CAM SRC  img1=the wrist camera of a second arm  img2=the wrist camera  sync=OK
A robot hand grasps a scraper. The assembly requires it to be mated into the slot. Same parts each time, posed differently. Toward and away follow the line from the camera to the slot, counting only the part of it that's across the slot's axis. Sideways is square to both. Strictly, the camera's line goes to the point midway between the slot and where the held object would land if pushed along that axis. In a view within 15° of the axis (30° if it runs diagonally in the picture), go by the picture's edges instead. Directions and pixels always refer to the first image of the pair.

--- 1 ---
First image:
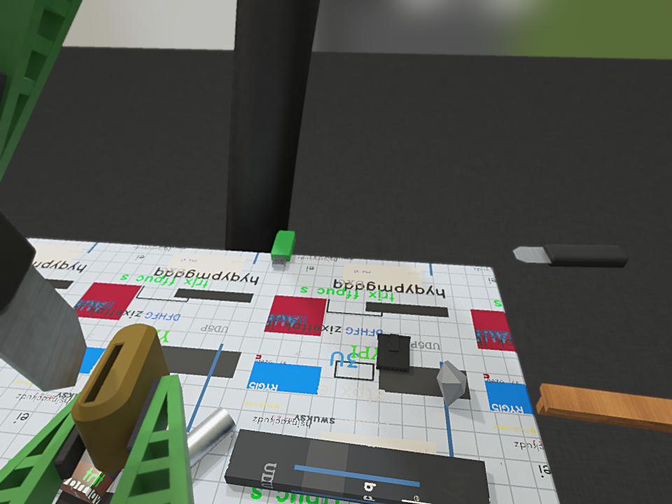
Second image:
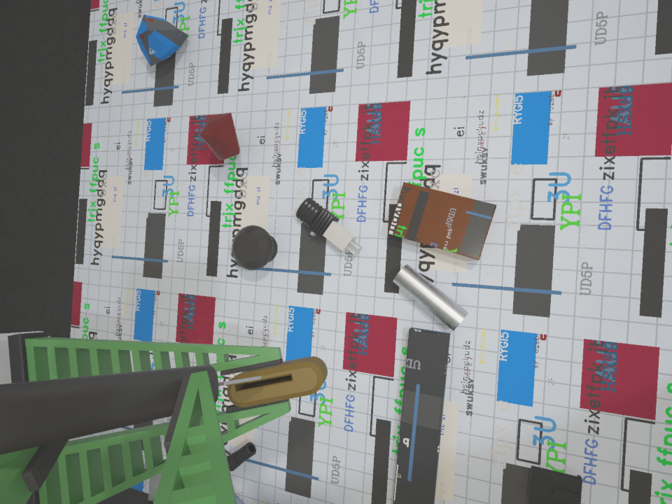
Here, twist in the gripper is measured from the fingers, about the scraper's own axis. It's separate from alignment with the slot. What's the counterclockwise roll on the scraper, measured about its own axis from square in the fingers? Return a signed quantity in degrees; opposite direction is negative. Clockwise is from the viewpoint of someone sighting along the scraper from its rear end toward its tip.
-3
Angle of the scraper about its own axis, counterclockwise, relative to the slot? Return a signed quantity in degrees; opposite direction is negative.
-1
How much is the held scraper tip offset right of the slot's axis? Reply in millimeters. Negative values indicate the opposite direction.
-4.9
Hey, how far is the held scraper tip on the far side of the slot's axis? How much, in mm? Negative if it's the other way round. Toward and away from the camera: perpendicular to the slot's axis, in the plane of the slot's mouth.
-2.2
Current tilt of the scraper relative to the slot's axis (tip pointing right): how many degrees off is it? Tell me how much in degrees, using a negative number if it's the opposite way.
15
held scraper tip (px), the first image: (80, 366)
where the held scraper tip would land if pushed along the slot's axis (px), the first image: (87, 382)

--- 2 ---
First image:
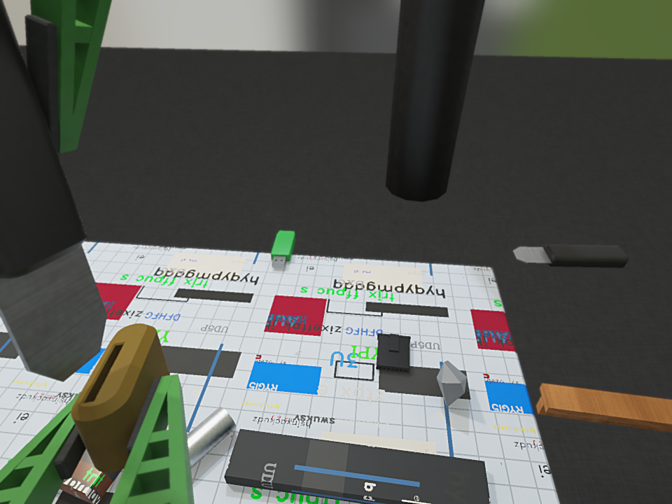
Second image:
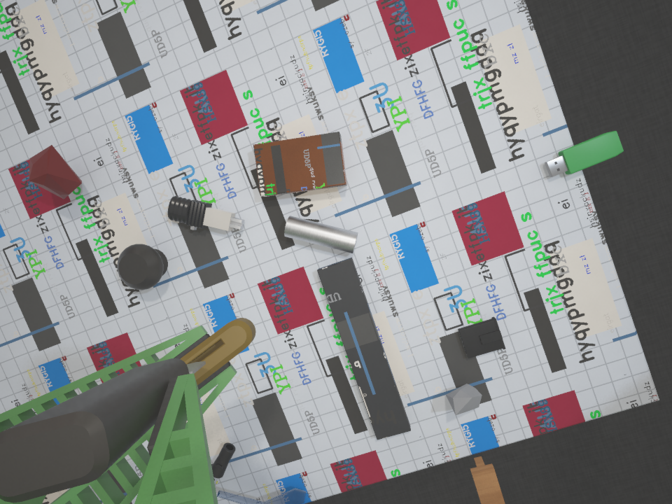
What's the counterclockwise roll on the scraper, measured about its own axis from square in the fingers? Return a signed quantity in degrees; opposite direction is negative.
3
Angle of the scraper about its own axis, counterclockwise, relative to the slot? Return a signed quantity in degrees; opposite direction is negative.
-24
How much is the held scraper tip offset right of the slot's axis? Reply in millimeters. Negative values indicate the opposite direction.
-4.5
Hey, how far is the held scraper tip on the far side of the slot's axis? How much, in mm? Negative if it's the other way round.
-4.1
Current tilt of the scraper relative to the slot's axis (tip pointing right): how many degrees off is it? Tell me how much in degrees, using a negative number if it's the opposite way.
0
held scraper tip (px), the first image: (81, 366)
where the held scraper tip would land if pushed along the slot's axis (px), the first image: (89, 384)

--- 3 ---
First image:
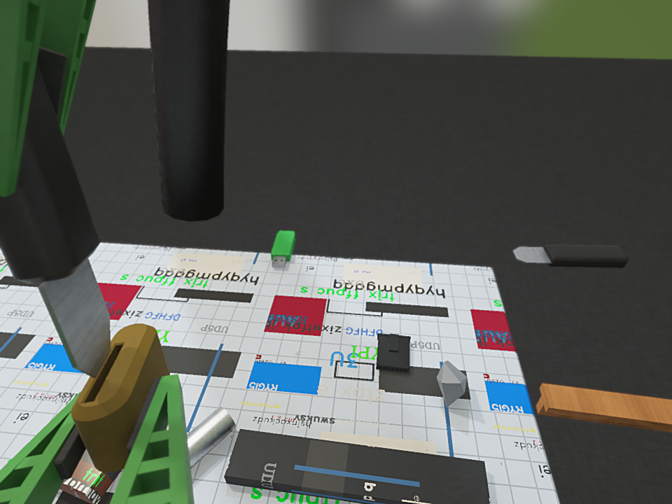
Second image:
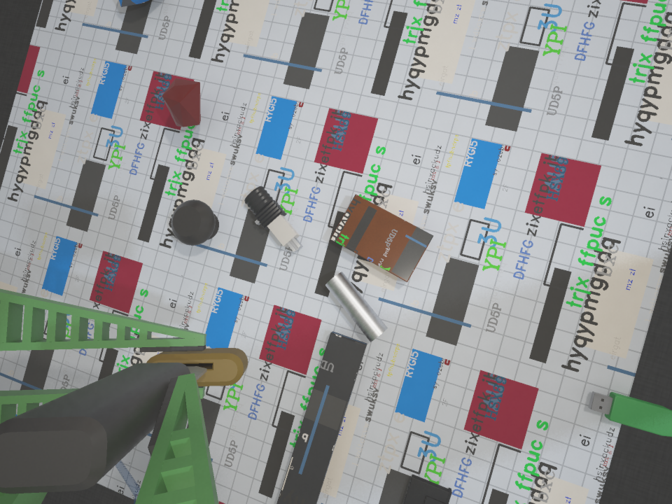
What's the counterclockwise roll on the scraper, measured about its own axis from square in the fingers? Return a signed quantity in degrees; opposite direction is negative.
-10
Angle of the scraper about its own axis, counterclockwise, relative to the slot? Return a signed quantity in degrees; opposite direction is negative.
0
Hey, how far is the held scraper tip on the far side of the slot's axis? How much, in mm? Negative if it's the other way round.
0.4
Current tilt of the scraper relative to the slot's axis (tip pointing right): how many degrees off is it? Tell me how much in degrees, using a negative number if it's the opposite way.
0
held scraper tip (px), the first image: (102, 363)
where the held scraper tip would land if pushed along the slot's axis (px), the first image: (104, 368)

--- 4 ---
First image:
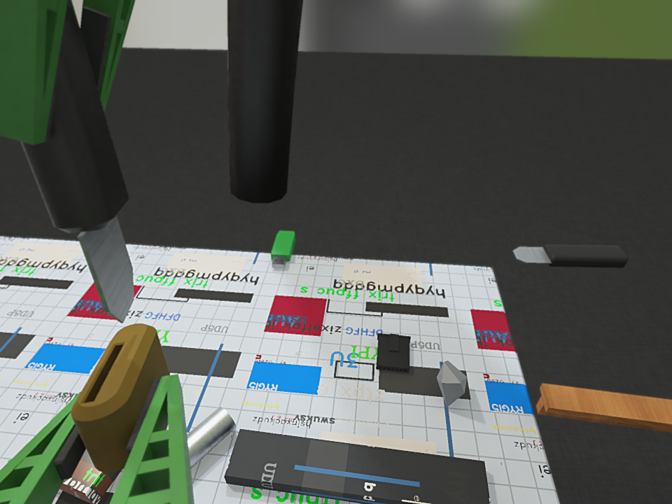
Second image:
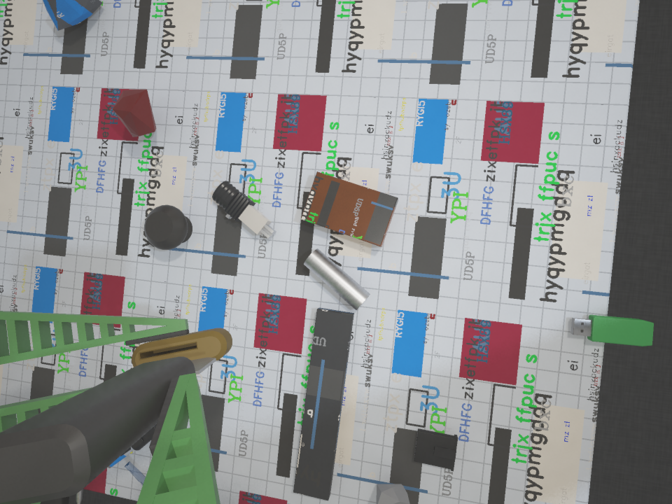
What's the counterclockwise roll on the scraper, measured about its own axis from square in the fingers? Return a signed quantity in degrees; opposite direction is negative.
0
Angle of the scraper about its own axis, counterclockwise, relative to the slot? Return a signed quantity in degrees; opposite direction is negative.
0
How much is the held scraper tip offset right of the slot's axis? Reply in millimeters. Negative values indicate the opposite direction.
10.4
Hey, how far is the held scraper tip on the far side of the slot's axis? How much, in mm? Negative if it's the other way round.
9.4
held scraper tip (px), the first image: (127, 311)
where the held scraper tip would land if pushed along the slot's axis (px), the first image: (137, 339)
